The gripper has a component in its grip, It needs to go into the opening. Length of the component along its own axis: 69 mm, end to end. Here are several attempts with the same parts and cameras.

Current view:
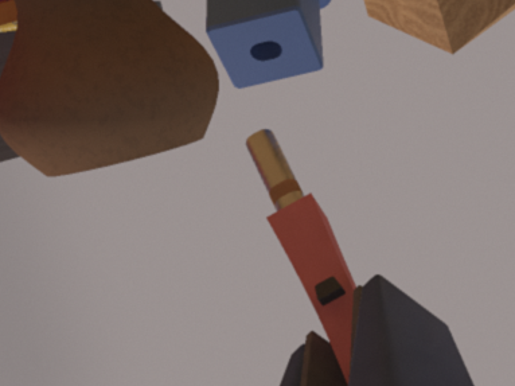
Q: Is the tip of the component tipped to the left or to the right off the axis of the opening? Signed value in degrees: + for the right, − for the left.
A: -18

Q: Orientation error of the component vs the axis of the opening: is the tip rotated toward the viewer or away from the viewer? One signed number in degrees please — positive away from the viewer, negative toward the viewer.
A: 4
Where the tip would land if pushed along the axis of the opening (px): (257, 46)
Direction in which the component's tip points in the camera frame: [-0.38, -0.76, 0.53]

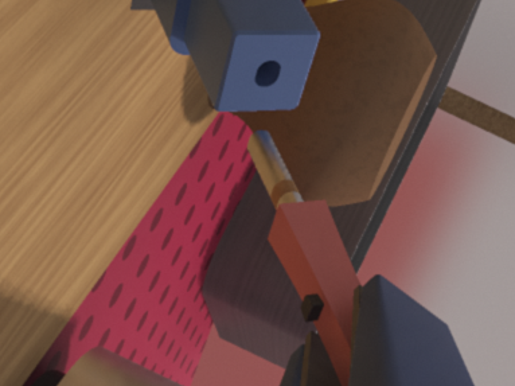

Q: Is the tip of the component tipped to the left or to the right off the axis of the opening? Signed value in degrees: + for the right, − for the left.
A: 0

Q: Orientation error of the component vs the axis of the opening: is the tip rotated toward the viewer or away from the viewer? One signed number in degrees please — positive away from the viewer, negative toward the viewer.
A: 0
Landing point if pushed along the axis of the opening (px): (235, 92)
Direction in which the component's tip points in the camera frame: [-0.39, -0.75, 0.53]

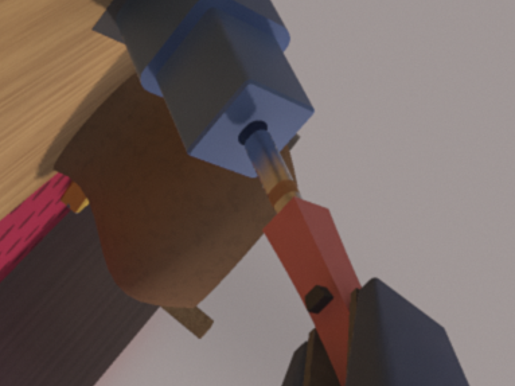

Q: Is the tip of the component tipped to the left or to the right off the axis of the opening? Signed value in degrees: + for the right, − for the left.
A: 0

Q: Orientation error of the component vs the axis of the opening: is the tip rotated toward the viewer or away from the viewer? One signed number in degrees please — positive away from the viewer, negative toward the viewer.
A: 0
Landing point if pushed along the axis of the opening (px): (253, 132)
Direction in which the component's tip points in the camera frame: [-0.39, -0.75, 0.53]

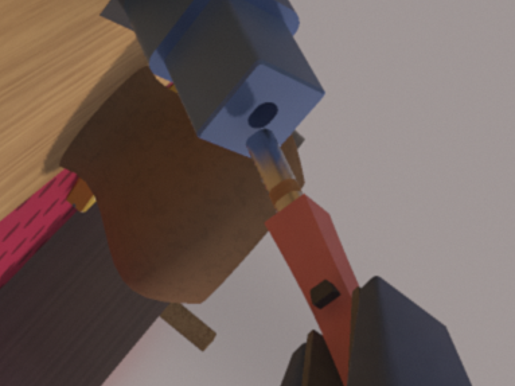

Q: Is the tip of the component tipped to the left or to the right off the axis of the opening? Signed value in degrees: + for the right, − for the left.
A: 1

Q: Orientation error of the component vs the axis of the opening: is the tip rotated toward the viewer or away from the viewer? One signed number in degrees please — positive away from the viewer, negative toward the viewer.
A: -1
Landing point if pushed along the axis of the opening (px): (254, 129)
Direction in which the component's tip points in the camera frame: [-0.38, -0.76, 0.53]

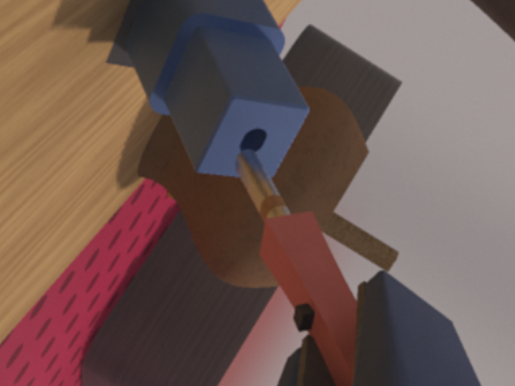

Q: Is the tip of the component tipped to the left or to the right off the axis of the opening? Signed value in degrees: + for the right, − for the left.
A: -2

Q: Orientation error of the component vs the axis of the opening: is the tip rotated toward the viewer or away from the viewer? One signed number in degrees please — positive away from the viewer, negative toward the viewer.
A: 2
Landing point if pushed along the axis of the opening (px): (234, 139)
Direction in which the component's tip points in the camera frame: [-0.42, -0.70, 0.57]

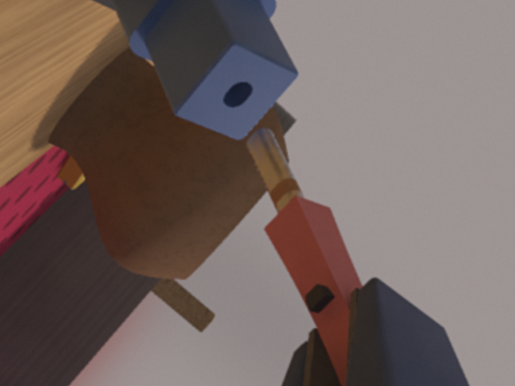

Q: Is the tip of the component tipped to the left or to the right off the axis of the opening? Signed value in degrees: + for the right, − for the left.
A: 0

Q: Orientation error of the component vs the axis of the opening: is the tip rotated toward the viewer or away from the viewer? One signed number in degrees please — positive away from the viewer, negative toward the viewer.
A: 0
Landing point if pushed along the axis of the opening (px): (237, 94)
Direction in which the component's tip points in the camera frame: [-0.38, -0.76, 0.53]

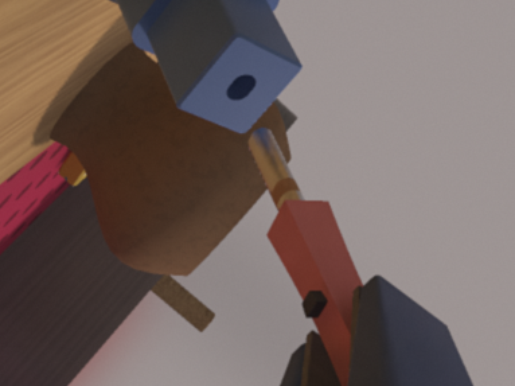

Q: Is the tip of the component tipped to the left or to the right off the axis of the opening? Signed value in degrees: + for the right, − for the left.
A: 0

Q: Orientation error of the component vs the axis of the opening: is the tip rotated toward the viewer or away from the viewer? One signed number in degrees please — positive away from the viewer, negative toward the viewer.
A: 0
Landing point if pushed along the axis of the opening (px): (238, 94)
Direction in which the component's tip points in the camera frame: [-0.38, -0.76, 0.53]

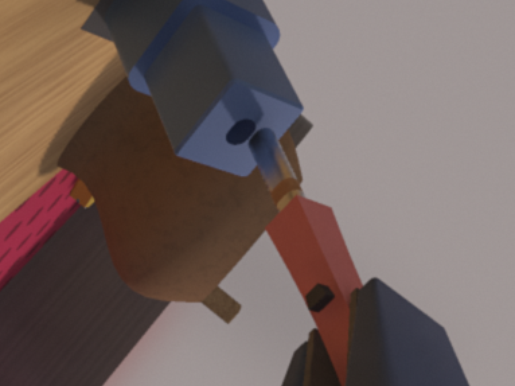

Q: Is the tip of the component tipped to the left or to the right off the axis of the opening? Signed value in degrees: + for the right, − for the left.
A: 0

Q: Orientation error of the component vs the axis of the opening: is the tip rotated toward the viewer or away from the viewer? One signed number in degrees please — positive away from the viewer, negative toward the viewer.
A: 0
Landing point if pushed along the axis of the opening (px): (258, 132)
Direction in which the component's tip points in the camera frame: [-0.38, -0.76, 0.53]
